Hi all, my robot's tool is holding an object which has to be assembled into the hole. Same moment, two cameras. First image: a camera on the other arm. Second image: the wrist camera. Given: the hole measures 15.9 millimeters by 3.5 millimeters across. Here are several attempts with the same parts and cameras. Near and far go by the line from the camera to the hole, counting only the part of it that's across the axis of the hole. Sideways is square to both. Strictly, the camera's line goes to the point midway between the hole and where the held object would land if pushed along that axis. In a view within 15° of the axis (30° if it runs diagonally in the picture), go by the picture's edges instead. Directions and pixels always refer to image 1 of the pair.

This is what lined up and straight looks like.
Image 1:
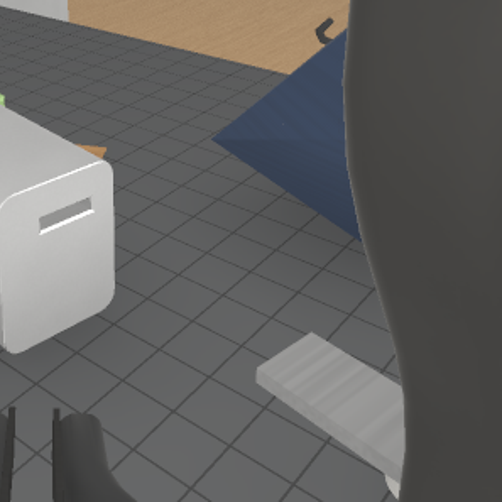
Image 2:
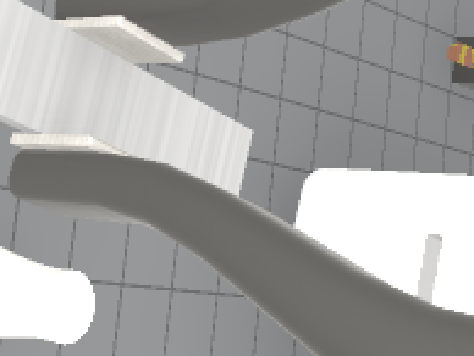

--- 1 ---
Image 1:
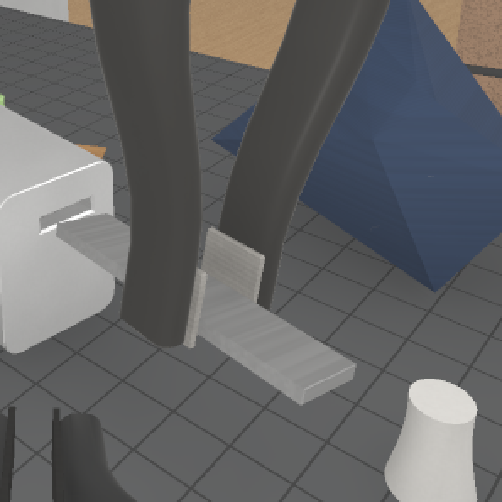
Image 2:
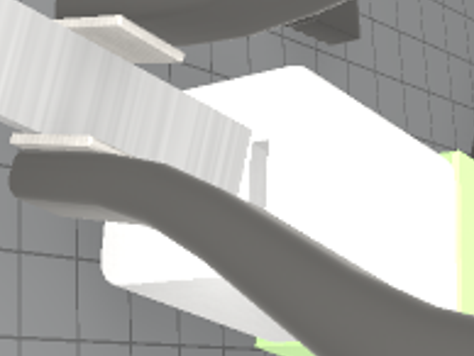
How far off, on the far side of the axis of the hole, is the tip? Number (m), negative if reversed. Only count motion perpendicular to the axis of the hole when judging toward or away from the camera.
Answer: 0.0000
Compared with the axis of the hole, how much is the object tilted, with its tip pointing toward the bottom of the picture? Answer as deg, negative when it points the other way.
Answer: 0
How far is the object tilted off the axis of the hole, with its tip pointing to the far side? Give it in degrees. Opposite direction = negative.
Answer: 0
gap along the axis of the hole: 0.0055 m
